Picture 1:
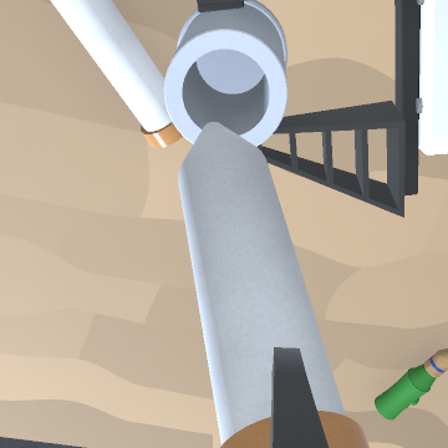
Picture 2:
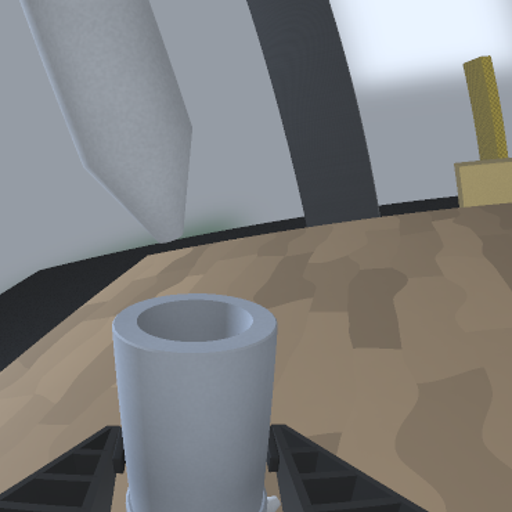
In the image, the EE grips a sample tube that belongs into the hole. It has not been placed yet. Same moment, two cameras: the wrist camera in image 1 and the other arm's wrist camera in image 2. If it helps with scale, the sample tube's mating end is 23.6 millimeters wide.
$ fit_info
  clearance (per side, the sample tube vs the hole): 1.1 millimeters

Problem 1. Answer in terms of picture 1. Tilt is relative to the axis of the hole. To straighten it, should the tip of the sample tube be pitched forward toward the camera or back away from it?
The tip should be pitched back away from the camera.

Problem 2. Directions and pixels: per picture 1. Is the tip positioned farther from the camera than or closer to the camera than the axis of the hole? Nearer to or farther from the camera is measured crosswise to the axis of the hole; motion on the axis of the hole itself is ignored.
Farther

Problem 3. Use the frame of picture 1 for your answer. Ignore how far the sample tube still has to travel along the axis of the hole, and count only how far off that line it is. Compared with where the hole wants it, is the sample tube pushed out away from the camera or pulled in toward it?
Pushed out

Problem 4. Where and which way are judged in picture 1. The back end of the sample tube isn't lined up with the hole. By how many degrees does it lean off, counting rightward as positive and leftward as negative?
+13°

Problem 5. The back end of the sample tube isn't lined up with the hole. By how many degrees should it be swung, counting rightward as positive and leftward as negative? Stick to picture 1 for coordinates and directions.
-13°

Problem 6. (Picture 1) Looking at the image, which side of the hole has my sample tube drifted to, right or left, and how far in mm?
Left, 1.8 mm
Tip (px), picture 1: [213, 130]
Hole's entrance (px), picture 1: [225, 94]
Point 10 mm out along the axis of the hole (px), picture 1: [224, 103]
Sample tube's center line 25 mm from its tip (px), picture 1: [225, 185]
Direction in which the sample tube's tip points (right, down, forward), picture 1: [-0.17, -0.72, 0.67]
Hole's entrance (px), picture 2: [194, 318]
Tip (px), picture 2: [170, 237]
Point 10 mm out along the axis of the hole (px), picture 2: [194, 274]
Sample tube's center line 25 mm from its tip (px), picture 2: [131, 128]
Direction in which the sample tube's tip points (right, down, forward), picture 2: [0.30, 0.81, 0.51]
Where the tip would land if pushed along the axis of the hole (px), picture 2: [172, 313]
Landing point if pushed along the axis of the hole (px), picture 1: [216, 113]

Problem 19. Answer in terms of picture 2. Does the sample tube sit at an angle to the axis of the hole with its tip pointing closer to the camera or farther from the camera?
Farther

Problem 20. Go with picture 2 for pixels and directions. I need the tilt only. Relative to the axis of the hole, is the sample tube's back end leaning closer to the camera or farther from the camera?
Closer
